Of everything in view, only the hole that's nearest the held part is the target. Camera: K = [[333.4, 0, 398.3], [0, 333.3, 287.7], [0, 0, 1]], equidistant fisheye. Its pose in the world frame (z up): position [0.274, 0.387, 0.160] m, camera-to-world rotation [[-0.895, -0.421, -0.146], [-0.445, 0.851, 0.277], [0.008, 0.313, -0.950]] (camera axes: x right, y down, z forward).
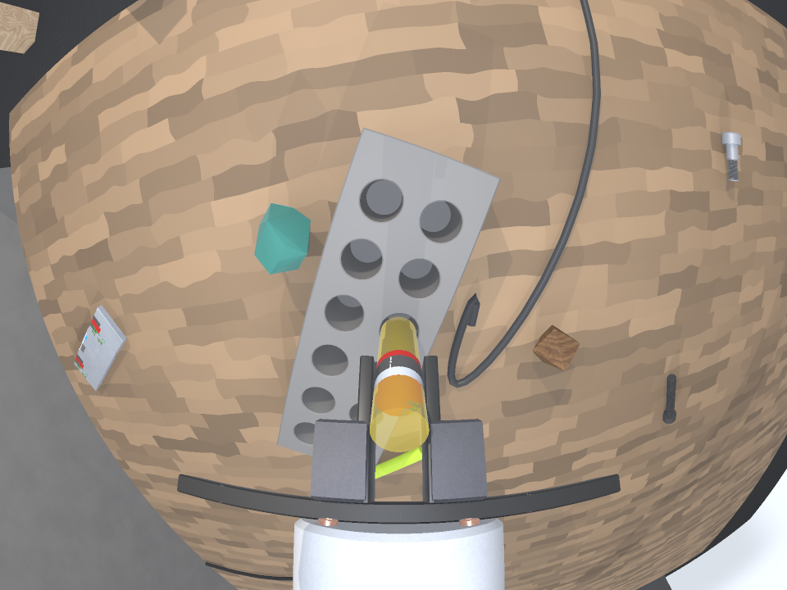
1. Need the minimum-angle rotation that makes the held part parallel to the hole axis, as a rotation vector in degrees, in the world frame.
[-2, -1, 0]

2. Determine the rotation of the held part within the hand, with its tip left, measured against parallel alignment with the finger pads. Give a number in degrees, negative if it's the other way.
0

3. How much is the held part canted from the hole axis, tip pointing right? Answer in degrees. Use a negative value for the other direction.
0

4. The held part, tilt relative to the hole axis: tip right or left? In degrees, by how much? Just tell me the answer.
0°

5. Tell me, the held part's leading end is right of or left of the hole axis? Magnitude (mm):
0 mm

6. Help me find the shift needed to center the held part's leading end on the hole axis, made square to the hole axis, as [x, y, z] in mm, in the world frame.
[-0.4, -0.2, 0.0]

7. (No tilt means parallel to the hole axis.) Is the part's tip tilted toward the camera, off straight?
No.

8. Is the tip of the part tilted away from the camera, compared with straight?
Yes

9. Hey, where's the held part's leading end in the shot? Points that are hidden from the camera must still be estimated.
[398, 332]

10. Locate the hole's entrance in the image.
[399, 331]

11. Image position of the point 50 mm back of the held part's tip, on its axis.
[399, 400]

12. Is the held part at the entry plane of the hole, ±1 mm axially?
yes

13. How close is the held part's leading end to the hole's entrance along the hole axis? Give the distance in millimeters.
0 mm

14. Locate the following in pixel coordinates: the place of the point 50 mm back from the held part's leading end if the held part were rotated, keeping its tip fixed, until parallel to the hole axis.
[399, 407]

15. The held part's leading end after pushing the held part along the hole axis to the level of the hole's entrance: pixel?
[398, 331]
